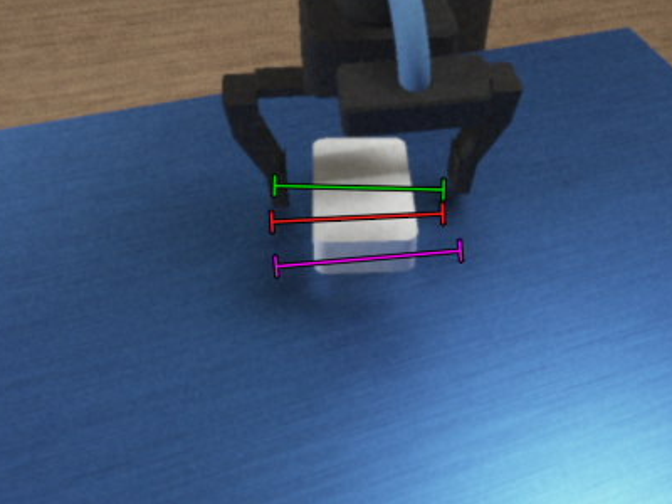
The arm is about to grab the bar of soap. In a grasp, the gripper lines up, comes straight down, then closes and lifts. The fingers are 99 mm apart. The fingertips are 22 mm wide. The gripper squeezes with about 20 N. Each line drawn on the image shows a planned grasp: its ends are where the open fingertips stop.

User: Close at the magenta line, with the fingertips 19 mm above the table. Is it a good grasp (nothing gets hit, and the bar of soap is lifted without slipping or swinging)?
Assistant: No
